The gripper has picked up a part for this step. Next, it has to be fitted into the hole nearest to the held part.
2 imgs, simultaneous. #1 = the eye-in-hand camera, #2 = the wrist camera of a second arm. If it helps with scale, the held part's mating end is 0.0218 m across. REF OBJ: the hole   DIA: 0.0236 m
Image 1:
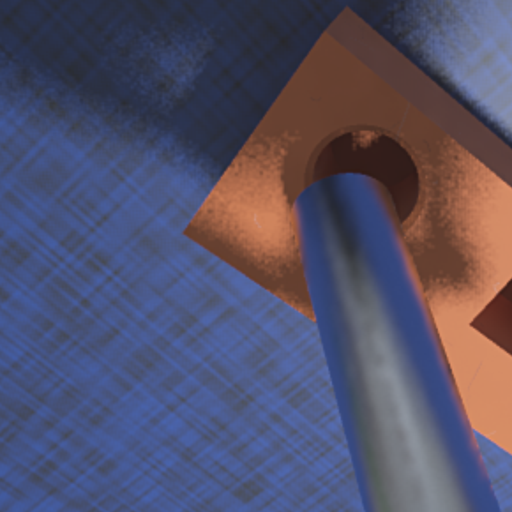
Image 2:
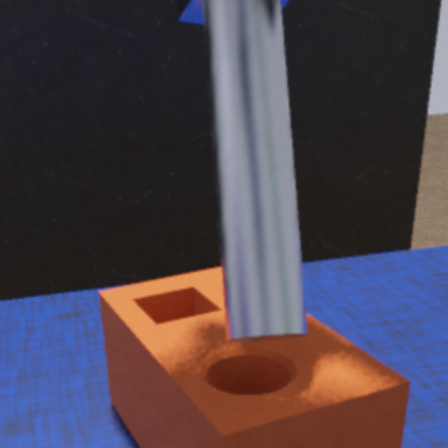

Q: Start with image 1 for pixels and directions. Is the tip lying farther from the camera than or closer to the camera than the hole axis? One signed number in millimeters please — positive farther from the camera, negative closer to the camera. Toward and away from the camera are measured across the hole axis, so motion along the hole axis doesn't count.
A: +4.0

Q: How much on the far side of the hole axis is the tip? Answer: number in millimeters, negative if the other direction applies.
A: +4.0

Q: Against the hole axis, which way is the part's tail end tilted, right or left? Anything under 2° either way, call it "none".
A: Right

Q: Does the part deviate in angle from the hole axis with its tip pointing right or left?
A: Left

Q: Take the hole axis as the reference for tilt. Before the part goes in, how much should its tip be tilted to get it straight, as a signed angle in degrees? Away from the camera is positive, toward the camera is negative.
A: +22°

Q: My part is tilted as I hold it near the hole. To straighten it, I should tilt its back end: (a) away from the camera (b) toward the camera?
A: b
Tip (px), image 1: (342, 212)
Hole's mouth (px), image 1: (366, 186)
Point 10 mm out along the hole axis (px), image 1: (362, 200)
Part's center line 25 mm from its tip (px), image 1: (370, 303)
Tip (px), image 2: (266, 338)
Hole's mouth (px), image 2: (247, 369)
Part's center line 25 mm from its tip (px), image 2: (259, 247)
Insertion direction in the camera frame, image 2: [0.05, 0.89, 0.46]
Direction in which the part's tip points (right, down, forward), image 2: [0.07, 1.00, -0.07]
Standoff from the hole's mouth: 9.5 mm
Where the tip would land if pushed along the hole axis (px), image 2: (266, 368)
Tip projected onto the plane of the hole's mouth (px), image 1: (346, 198)

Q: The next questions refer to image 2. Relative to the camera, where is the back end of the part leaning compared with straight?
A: Away from the camera

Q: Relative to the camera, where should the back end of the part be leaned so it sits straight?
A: Toward the camera
